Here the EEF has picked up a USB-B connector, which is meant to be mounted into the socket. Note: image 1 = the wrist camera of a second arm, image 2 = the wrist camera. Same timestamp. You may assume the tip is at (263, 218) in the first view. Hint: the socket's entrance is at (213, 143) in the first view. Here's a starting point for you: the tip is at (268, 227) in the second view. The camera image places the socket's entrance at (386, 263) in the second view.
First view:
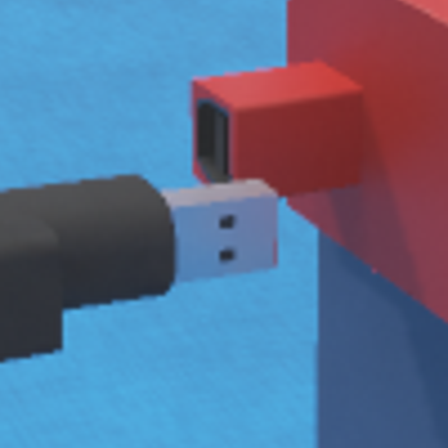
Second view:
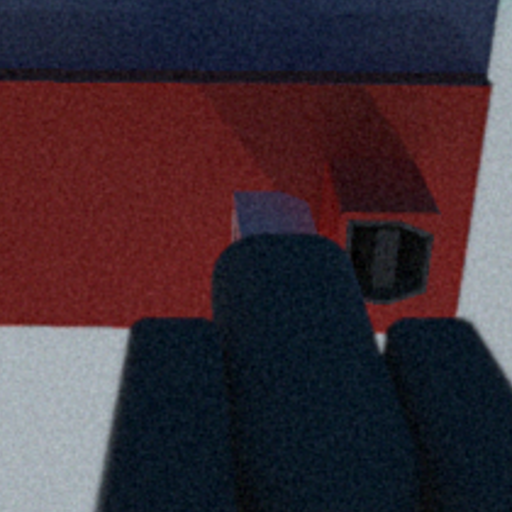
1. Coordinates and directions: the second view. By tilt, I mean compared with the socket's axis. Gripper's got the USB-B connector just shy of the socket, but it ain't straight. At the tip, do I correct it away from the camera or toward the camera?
Away
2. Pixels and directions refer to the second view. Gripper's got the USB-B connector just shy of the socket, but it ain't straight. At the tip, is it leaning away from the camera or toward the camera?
Toward
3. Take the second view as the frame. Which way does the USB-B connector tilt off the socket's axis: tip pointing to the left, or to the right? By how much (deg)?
Left, 2°
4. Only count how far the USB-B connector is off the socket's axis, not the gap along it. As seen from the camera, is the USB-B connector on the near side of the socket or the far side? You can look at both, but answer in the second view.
near
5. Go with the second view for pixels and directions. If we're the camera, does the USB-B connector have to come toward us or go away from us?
away from us
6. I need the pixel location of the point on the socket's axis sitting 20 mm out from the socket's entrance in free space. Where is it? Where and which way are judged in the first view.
(32, 171)
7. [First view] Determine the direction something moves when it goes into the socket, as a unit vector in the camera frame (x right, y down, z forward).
[0.85, -0.24, 0.47]
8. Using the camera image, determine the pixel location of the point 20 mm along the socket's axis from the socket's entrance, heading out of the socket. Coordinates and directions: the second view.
(422, 367)
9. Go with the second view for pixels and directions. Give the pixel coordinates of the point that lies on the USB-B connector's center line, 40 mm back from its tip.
(322, 485)
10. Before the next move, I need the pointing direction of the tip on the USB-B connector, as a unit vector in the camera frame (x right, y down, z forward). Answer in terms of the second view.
[0.01, -0.50, 0.86]
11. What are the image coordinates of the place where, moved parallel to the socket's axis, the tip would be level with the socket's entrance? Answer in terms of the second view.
(268, 225)
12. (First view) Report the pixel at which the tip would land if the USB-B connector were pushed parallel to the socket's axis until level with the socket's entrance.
(266, 217)
